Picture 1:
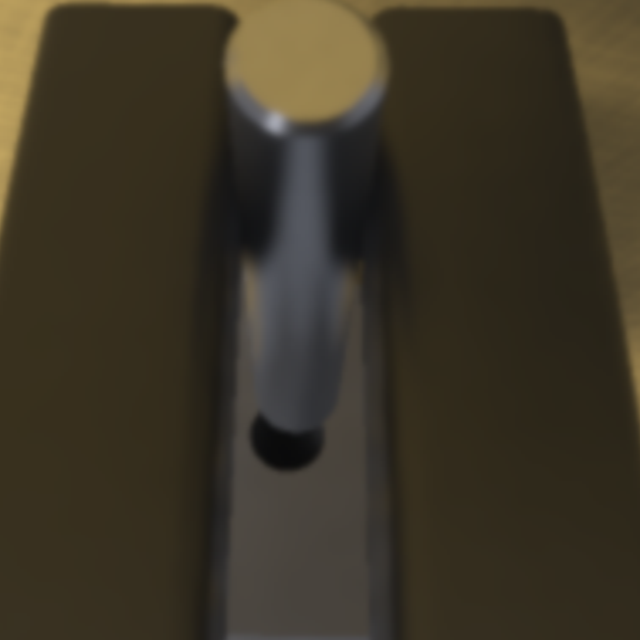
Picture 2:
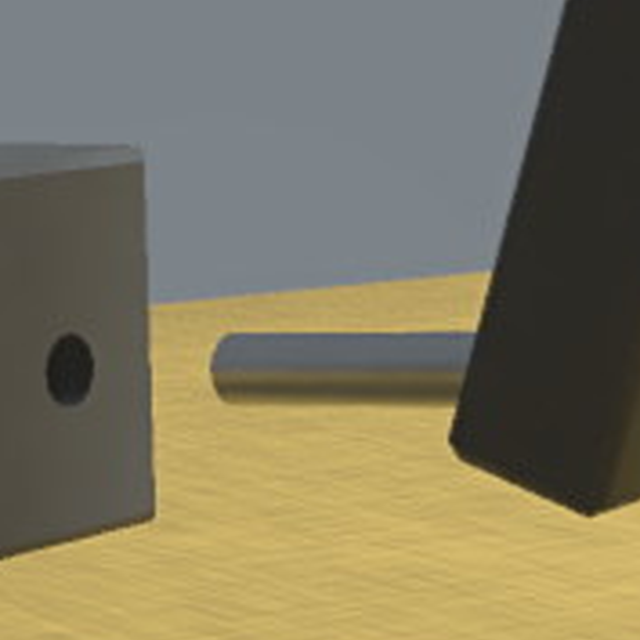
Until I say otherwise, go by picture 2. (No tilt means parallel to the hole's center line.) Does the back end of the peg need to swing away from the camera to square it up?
No
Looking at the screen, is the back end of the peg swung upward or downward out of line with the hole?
upward
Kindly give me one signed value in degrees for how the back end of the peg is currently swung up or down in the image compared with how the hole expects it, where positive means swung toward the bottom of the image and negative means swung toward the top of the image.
-3°
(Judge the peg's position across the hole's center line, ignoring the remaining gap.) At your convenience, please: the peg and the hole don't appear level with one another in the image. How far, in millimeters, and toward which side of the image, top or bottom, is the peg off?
Toward the top, 0.9 mm
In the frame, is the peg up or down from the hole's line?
It's up from the line in the frame.
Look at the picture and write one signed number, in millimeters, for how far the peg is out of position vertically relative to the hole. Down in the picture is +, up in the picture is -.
-0.9 mm
